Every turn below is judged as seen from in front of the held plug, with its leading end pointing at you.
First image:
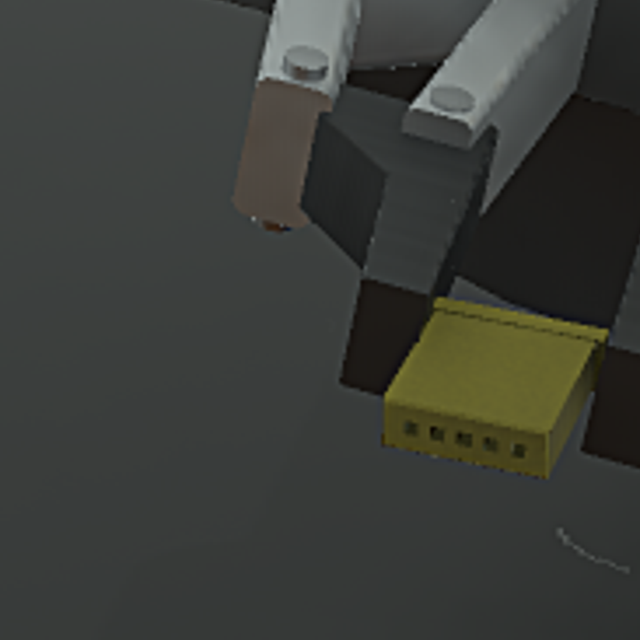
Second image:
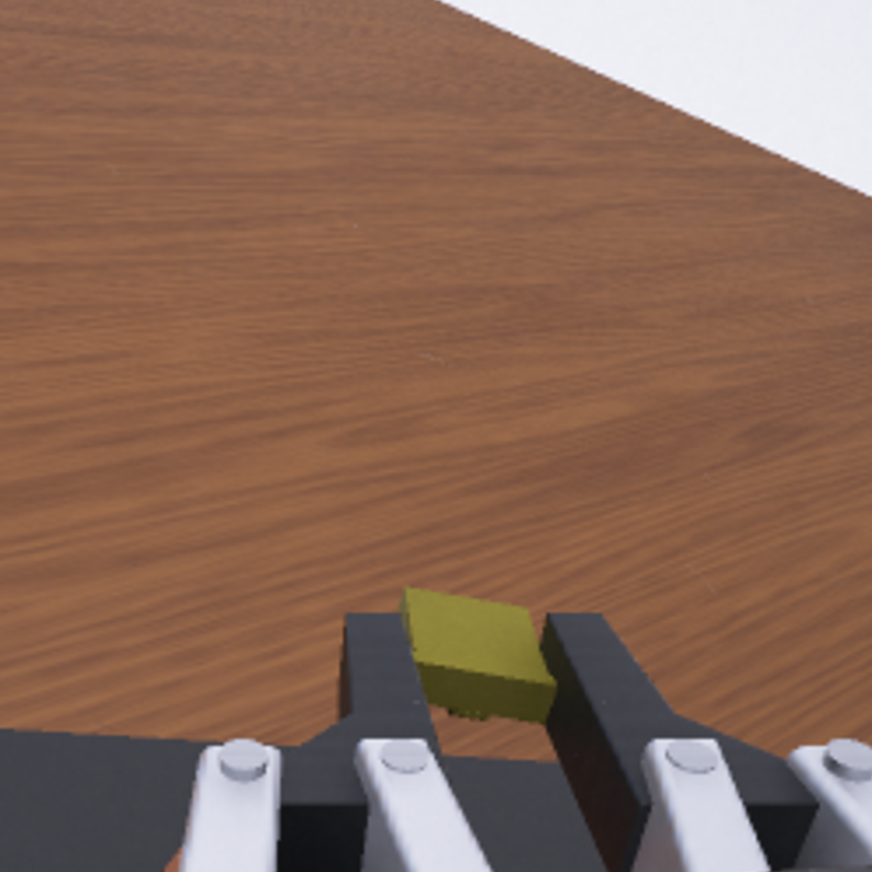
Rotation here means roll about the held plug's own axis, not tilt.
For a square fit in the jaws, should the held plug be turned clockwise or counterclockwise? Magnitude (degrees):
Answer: Clockwise, 8°
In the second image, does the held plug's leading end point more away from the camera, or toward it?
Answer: Away
